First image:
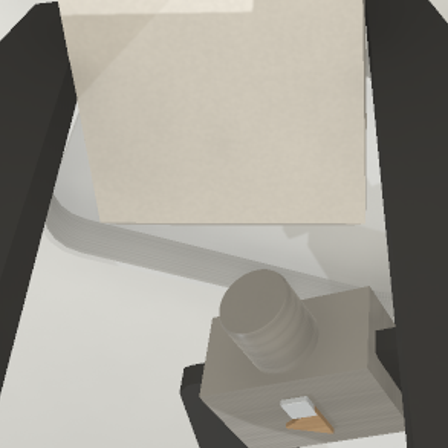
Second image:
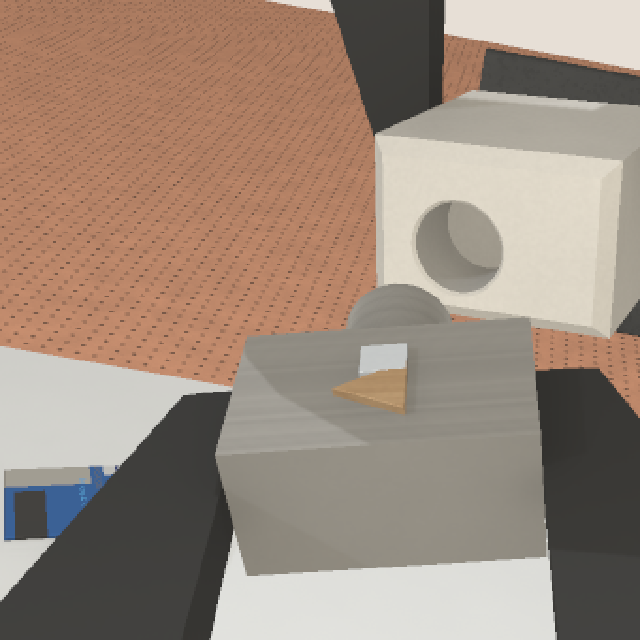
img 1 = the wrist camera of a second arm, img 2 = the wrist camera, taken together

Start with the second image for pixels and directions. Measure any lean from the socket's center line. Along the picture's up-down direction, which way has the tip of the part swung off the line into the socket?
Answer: Upward

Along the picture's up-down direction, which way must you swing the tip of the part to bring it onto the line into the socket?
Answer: Downward

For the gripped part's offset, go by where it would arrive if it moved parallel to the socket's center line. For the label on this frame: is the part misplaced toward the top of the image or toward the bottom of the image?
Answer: Bottom

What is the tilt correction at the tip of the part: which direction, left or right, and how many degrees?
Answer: Right, 21°

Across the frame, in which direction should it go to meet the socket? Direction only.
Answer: left
